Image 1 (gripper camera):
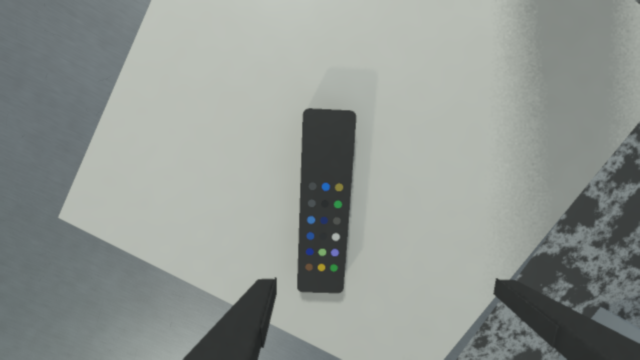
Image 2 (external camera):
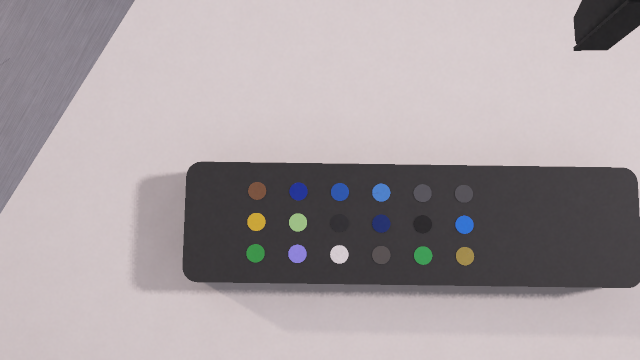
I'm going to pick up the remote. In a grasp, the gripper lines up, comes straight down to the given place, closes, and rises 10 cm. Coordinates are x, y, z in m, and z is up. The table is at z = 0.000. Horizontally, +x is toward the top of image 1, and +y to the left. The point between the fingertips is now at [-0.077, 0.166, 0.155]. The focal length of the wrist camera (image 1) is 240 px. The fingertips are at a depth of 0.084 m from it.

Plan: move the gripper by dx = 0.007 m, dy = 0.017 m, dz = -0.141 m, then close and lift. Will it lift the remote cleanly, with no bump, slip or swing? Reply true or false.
true

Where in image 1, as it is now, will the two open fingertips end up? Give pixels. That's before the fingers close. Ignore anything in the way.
[282, 183] and [366, 184]

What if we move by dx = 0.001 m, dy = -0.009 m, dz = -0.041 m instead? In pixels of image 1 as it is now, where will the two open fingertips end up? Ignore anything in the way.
[306, 233] and [453, 234]

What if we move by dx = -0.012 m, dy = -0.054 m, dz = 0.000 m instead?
[427, 314] and [634, 314]
